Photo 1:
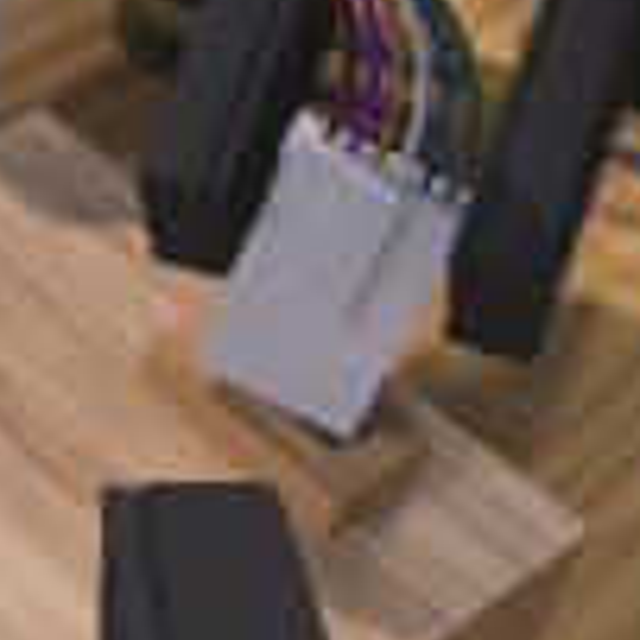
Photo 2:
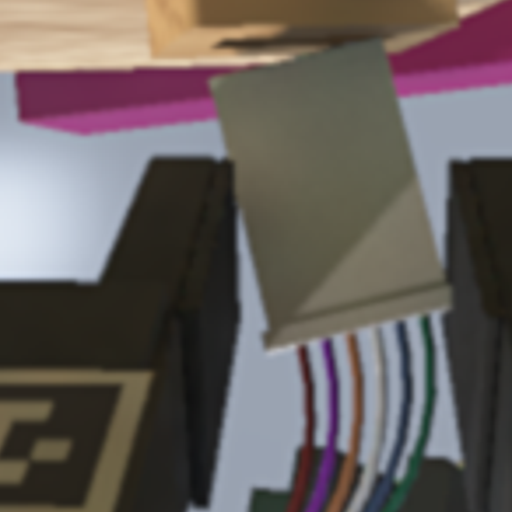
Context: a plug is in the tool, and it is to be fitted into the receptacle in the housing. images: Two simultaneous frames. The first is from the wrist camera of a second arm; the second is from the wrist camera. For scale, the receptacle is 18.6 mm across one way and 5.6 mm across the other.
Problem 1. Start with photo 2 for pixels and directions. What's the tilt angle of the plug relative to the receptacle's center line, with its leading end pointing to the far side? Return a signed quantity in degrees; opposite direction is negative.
8
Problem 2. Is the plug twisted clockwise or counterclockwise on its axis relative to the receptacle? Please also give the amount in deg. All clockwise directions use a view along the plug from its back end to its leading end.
25° counterclockwise
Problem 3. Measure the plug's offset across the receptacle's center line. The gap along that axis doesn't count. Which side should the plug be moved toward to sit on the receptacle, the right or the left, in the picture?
right
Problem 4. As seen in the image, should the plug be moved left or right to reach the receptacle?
Right
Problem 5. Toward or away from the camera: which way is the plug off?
Away from the camera
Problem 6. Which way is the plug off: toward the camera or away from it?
Away from the camera, 3 mm.
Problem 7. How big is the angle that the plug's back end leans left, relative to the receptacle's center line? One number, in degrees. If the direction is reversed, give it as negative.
-8
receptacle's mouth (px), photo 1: (289, 388)
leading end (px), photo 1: (274, 389)
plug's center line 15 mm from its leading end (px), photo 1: (332, 278)
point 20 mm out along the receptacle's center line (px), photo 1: (332, 242)
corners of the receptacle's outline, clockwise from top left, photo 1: (206, 348), (243, 327), (373, 429), (337, 452)
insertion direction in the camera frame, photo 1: [-0.08, 0.63, 0.77]
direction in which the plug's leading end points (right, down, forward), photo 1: [-0.26, 0.66, 0.71]
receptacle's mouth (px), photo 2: (304, 41)
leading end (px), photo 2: (296, 62)
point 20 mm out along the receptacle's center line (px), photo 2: (323, 237)
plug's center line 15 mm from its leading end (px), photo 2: (330, 201)
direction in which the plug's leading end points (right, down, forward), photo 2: [-0.24, -0.96, 0.15]
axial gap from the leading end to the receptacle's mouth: 2 mm
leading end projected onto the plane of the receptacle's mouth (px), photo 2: (294, 47)
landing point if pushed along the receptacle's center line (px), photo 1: (271, 400)
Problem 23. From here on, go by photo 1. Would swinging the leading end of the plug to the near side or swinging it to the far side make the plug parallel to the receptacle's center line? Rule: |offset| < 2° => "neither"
far side
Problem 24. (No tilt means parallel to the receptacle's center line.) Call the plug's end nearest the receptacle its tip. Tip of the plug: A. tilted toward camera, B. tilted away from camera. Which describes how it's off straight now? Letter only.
A
